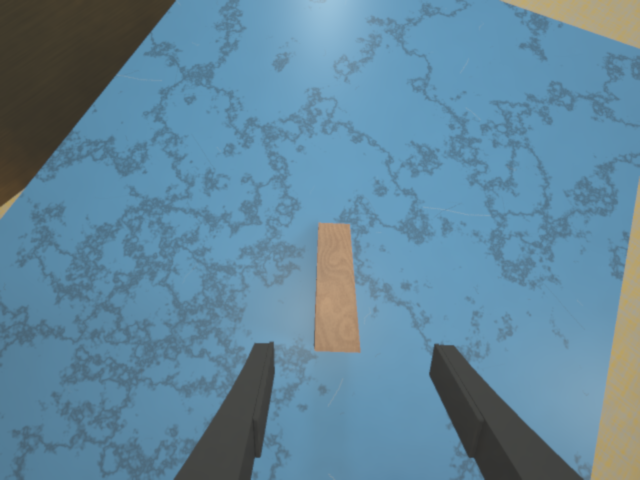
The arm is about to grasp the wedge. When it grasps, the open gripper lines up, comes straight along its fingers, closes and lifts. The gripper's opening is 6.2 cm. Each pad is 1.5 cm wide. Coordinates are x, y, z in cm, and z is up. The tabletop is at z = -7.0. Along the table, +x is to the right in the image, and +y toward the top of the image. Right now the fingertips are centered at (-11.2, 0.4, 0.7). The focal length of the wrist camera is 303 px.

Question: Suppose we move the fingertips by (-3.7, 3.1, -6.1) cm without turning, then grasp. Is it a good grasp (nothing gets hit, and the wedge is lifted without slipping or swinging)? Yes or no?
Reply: No

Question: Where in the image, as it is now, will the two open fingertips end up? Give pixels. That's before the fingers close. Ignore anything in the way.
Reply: (227, 294) and (328, 295)
